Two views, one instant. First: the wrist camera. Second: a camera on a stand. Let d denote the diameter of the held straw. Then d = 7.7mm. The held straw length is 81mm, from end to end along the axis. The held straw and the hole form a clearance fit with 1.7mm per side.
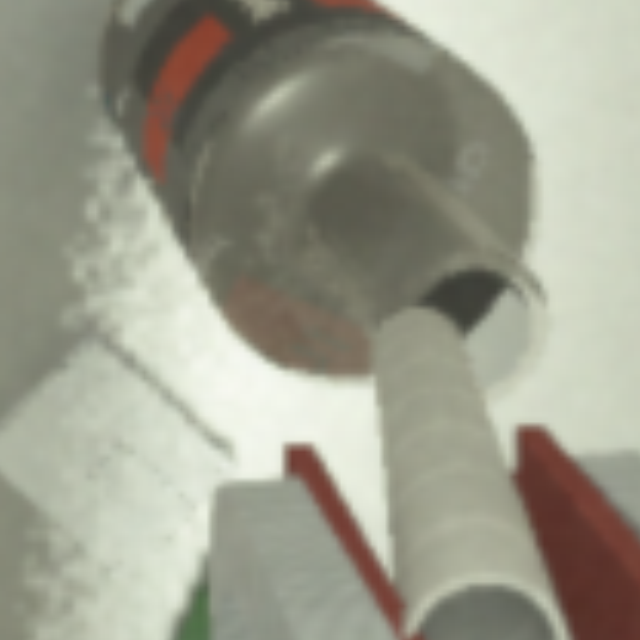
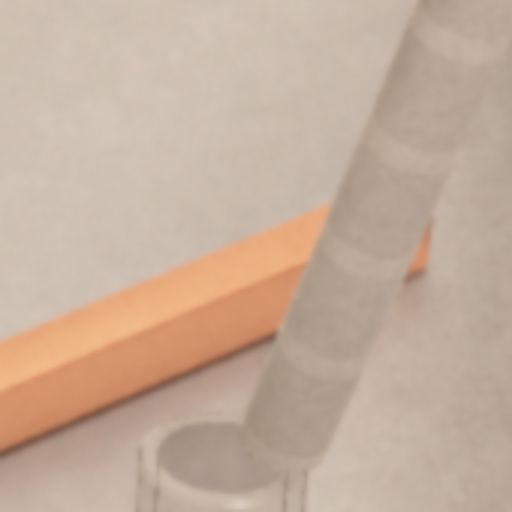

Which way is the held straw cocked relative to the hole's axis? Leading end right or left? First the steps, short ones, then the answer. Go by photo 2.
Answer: Leading end at (282, 439)
30 mm back along its center line: (392, 183)
If it were straight, that would be at (306, 133)
The difference has a component of 89.1 px right
At about 12.57 px/mm, that's 89.1 / 12.57 = 7.1 mm
Its rear end leans asin(7.1 / 30) = 14° that way, so its leading end points left
Answer: Left

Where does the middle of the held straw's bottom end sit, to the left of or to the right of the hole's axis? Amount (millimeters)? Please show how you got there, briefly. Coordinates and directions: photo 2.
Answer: Leading end at (282, 439), hole at (223, 456)
Gap along the axis ≈ 1.3 mm
Pushed straight in, it lands at (281, 451)
Its miss has a component of 57.9 px right
Scale that way ≈ 11.89 px/mm
Offset = 57.9 / 11.89 = 4.9 mm
Answer: Right, 4.9 mm

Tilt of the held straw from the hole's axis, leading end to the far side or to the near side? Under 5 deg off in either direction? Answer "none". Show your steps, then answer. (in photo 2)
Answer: If it were straight, the held straw would be seen about 57° from end-on
It's seen about 48° from end-on
Its rear end leans 57 - 48 = 9° to the near side, so its leading end points to the far side
Answer: Far side

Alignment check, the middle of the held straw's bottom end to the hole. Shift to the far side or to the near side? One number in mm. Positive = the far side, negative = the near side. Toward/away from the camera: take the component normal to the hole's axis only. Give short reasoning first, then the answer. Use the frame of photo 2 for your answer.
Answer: Photo 2: leading end at (282, 439), hole at (223, 456)
Photo 1: leading end at (418, 354), hole at (470, 331)
Let g be the gap along the axis, d the offset away from photo 2's camera, and s the offset to the right in photo 2
s ≈ 4.9 mm
In photo 2 it looks 1.8 mm out along the axis: 0.83 g + 0.56 d = 1.8
In photo 1 it looks -4.5 mm across the axis (right is positive): -0.69 d - 0.73 s = -4.5
Solving: g = 1.3 mm, d = 1.3 mm
Answer: -1.3
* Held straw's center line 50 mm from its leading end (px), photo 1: (450, 496)
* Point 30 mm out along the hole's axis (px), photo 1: (590, 470)
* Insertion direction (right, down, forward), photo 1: [-0.03, -0.31, 0.95]
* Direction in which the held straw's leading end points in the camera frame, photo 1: [0.21, -0.14, 0.97]
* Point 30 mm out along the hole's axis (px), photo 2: (244, 151)
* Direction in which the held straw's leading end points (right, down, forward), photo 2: [-0.17, 0.70, 0.69]
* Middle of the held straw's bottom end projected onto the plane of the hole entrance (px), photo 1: (414, 349)
